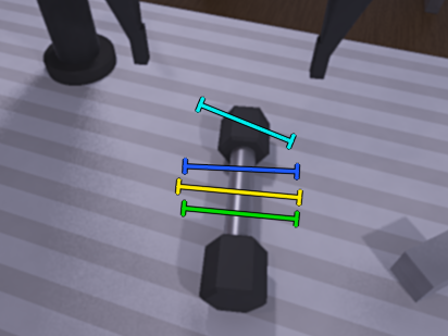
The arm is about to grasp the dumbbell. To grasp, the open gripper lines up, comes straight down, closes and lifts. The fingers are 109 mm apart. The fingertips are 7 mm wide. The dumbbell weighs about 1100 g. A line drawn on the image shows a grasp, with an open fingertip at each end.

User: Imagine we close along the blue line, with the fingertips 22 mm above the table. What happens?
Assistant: It swings in the fingers, since they grip too far from its center of mass.
